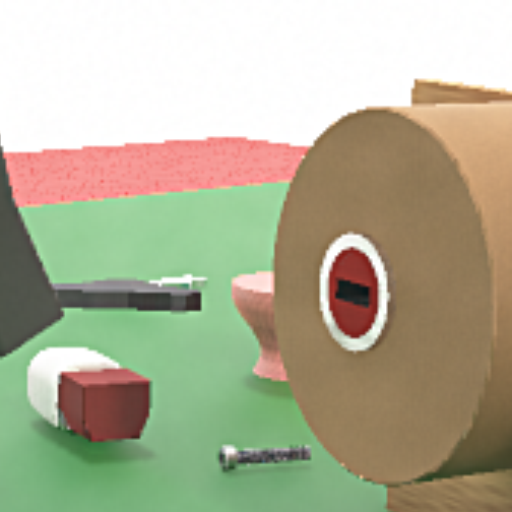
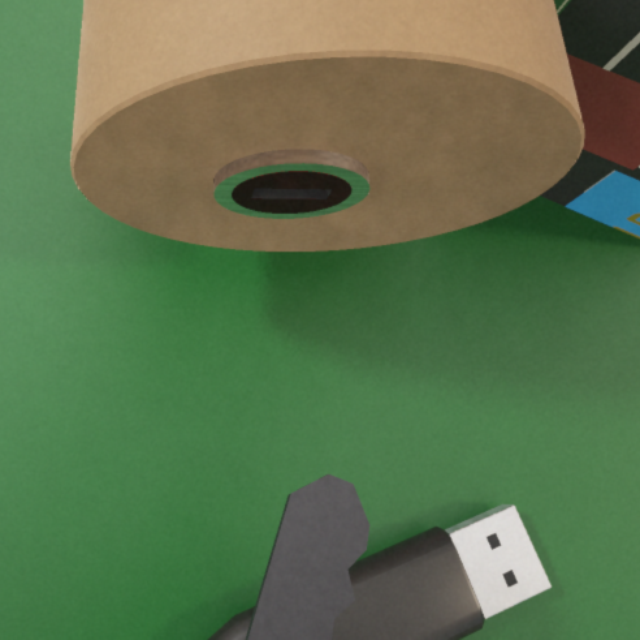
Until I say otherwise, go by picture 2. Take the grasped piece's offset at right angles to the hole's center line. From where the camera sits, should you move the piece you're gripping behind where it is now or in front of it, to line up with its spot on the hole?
Behind
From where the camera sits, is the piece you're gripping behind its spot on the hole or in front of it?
In front
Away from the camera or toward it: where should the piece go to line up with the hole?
Away from it
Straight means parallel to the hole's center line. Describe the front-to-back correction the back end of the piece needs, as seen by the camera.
Leaning away from the camera
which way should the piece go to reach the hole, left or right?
left
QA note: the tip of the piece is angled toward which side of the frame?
Right
